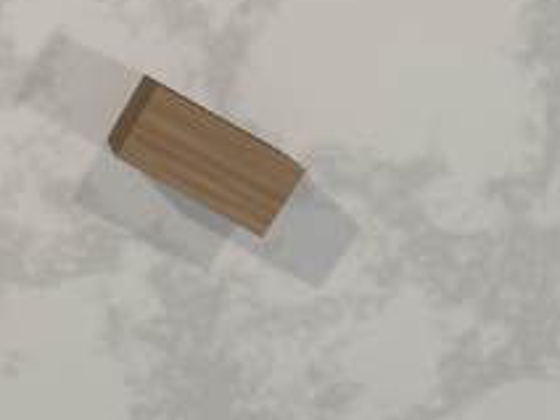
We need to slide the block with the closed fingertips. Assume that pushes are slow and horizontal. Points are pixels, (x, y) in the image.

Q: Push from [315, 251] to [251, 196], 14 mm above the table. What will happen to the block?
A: It slides along with almost no turn.
